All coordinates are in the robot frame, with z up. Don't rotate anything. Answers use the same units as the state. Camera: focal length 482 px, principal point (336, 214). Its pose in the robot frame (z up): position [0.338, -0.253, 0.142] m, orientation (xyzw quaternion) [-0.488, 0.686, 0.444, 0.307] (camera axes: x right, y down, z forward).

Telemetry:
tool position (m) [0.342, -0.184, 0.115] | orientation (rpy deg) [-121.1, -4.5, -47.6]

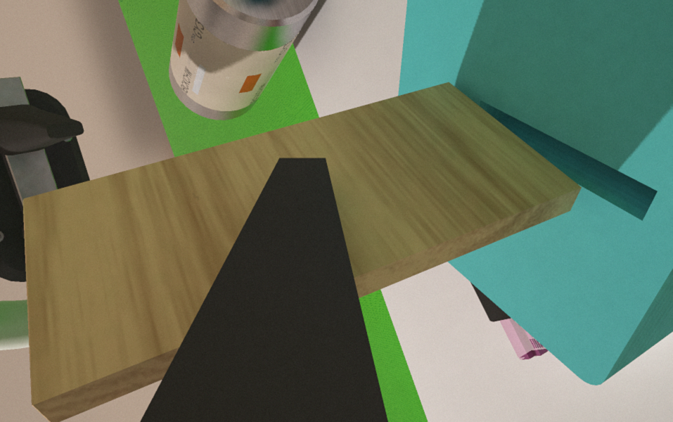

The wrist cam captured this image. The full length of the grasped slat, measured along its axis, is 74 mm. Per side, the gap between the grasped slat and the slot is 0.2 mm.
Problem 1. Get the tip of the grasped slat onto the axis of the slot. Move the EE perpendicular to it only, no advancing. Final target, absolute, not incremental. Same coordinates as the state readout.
[0.337, -0.190, 0.115]
